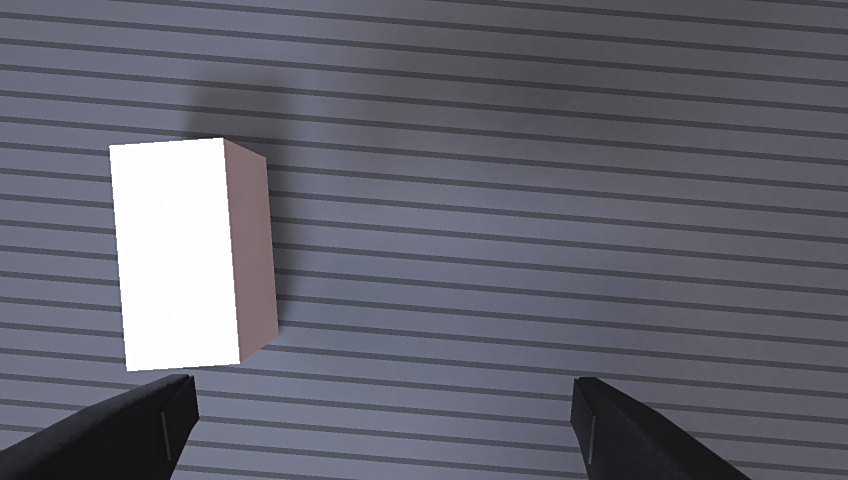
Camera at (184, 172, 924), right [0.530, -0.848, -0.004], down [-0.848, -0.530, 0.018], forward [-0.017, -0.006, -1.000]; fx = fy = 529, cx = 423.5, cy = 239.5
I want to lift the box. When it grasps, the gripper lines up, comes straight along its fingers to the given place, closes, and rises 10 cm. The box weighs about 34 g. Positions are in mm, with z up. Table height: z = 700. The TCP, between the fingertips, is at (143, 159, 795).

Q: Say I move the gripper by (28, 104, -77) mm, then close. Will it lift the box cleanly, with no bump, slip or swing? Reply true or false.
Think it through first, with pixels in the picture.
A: Open fingertips: (91, 133) and (328, 134)
Their height above the table: 18 mm
Way in: clear.
The fingers overlap it by 32 mm from their tips.
Width at the pads: 37 mm
Once gripped, the pads press on it head-on.
Weight: about 34 g
Center of mass: (204, 252)
The pads can hold that.
Answer: true

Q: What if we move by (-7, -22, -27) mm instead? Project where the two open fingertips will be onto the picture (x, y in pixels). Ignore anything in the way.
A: (286, 427) and (596, 429)

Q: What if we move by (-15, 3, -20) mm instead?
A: (191, 414) and (516, 417)

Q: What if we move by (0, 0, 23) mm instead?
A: (146, 433) and (604, 437)

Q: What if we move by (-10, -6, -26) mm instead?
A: (234, 408) and (547, 411)

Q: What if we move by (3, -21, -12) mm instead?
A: (287, 414) and (630, 417)

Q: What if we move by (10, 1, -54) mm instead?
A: (276, 322) and (542, 324)

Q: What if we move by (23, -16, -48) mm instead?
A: (334, 320) and (609, 322)

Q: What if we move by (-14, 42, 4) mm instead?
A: (6, 360) and (393, 363)
